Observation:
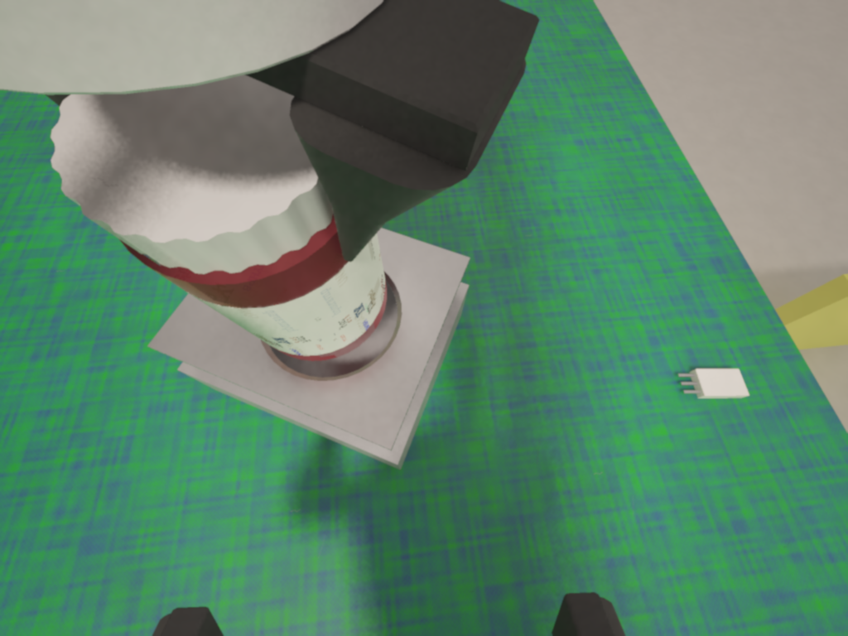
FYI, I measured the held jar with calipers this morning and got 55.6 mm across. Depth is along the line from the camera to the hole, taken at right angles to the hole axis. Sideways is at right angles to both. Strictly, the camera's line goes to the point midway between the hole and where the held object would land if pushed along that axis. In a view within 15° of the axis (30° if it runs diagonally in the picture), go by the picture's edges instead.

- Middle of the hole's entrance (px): x=330, y=311
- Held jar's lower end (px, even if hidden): x=321, y=297
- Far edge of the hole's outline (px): x=308, y=262
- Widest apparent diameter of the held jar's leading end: 124 px
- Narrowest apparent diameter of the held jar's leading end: 111 px
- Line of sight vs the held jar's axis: 25 degrees
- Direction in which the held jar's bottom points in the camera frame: [-0.03, 0.31, 0.95]
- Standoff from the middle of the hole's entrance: 0.0100 m
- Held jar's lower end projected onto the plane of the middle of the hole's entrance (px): x=326, y=308

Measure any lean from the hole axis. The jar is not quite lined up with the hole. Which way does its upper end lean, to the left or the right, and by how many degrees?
To the left, 3°

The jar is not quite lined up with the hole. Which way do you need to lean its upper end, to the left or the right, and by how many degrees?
To the right, 3°

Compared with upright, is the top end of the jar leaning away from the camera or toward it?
toward

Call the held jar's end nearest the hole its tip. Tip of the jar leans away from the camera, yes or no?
Yes

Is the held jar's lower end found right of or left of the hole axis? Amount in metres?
0.0010 m left

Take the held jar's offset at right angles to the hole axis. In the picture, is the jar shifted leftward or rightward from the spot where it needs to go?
It's shifted leftward.

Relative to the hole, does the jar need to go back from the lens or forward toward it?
Forward toward the lens, 2.7 mm.

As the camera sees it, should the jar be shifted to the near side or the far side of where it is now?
the near side
